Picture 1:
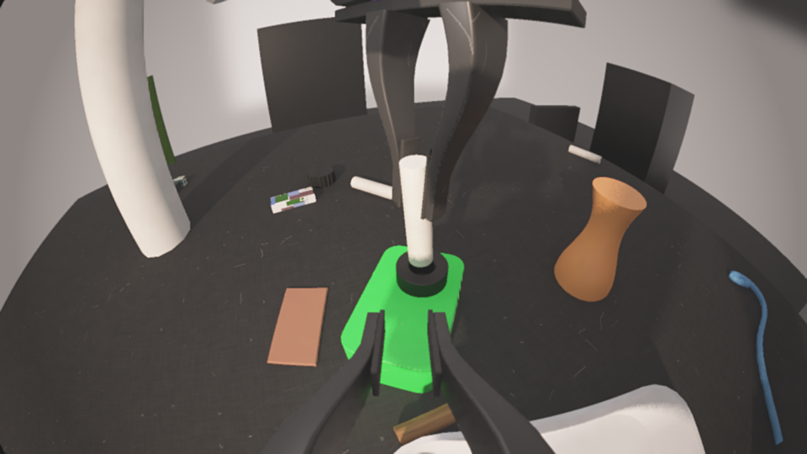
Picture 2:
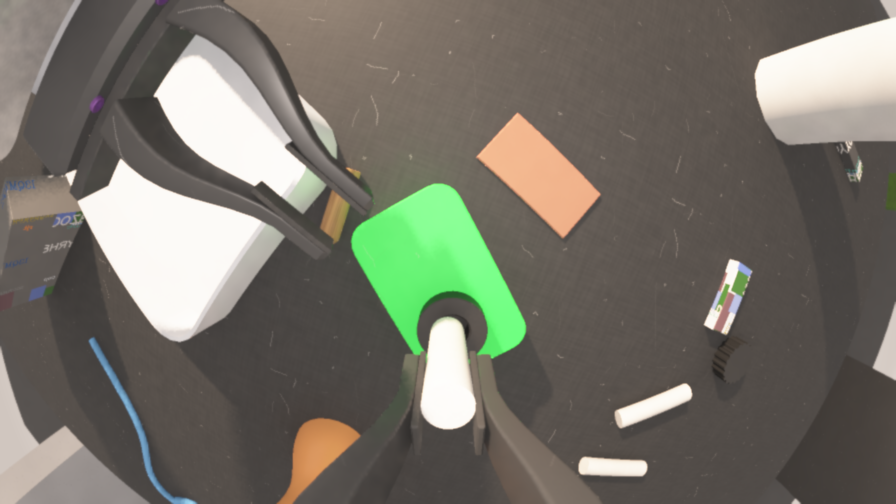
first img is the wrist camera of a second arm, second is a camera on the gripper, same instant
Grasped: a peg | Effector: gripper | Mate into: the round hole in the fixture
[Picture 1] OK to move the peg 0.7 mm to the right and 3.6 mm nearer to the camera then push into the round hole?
Not yet. That move goes the wrong way. Swing the peg's tail end 3 degrees to the right and 3 degrees further from the camera, pivoting on its tip. Shift the peg 0.7 mm to the right and 3.6 mm further from the camera. Then push it straight in.
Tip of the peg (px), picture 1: (420, 258)
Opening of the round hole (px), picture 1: (422, 264)
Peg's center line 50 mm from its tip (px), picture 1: (415, 167)
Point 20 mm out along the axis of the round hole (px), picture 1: (422, 234)
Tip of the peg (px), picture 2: (447, 332)
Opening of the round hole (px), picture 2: (452, 332)
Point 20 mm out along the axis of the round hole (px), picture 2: (452, 355)
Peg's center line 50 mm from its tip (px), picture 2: (448, 401)
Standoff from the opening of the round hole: 8.2 mm
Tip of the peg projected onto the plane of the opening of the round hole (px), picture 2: (447, 324)
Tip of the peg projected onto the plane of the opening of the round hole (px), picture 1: (420, 269)
